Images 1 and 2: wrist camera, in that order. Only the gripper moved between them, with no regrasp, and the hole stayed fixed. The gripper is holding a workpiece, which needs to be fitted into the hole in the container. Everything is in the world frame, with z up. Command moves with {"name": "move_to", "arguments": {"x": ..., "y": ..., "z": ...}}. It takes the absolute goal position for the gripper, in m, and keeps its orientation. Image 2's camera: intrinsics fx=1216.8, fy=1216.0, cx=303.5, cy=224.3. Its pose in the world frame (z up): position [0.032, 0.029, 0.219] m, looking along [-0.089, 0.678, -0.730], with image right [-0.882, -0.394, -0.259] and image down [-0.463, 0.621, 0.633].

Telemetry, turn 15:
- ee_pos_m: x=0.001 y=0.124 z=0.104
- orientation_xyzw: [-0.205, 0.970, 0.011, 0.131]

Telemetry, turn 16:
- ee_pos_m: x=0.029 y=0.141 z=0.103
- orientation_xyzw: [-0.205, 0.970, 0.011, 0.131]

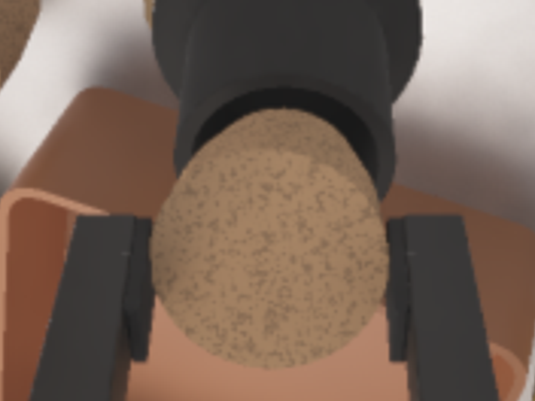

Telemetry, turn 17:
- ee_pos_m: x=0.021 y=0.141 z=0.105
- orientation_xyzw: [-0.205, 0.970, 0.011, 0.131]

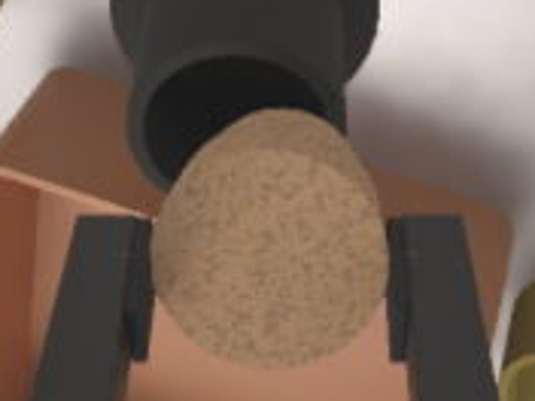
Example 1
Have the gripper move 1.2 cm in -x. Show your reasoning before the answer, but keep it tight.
Now at x=0.021 y=0.141 z=0.105
Move by x=-0.012 y=0.000 z=0.000
x: 0.021 - 0.012 = 0.009
y: 0.141 + 0.000 = 0.141
z: 0.105 + 0.000 = 0.105
Answer: {"name": "move_to", "arguments": {"x": 0.009, "y": 0.141, "z": 0.105}}
